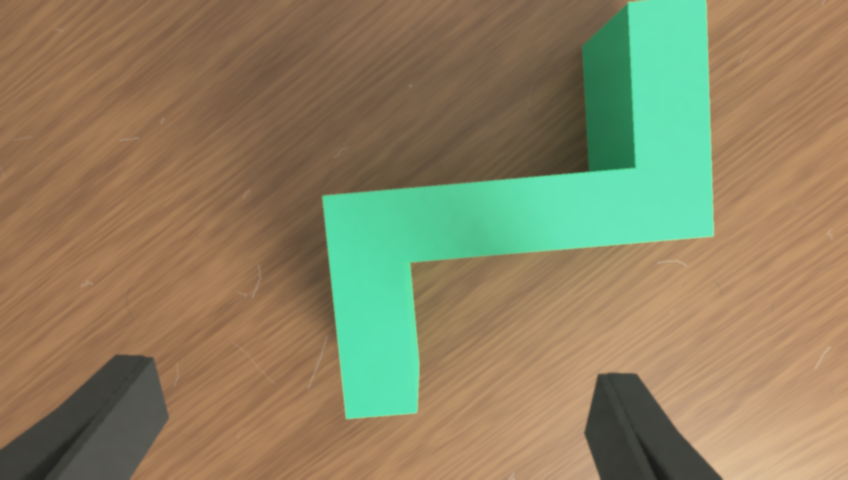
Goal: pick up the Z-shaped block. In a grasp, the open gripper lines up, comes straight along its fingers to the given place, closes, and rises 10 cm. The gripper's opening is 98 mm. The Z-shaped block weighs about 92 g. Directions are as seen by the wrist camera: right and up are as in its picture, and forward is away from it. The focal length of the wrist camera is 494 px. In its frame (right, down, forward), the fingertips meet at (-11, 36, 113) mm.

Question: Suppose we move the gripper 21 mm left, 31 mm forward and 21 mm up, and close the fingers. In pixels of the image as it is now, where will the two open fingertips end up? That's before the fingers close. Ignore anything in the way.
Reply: (146, 282) and (482, 295)

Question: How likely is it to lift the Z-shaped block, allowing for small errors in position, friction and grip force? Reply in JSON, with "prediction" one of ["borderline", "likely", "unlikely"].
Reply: {"prediction": "likely"}

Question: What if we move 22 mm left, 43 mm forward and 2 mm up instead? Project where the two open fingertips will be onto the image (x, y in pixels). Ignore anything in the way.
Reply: (164, 340) and (473, 352)

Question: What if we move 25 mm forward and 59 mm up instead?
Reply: (210, 149) and (559, 162)

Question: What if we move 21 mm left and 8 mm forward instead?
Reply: (94, 377) and (491, 391)
